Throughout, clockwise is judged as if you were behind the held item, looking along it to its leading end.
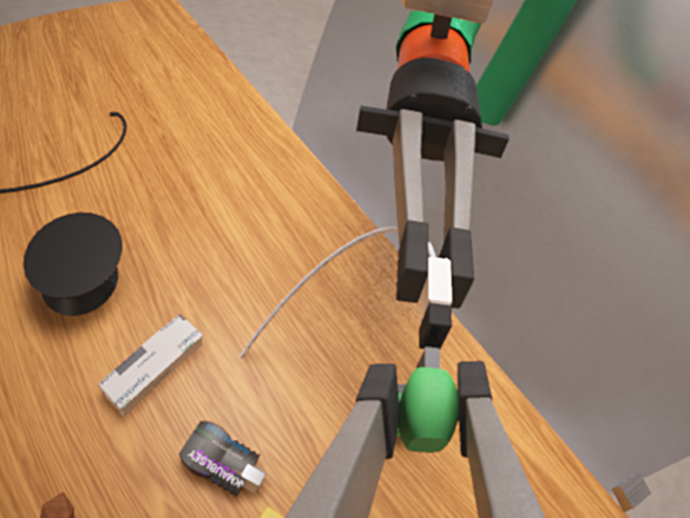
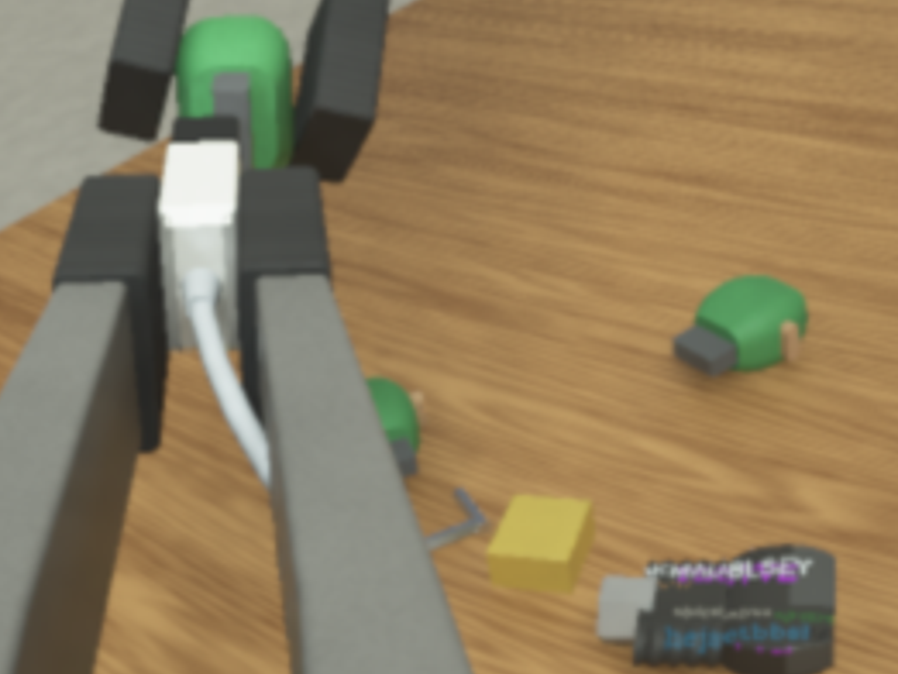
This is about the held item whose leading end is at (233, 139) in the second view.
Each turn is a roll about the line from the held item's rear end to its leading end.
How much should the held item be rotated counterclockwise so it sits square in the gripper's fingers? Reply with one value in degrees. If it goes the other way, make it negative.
16
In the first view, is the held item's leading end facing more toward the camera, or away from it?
Away
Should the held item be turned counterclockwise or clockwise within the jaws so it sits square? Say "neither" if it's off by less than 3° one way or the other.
Counterclockwise
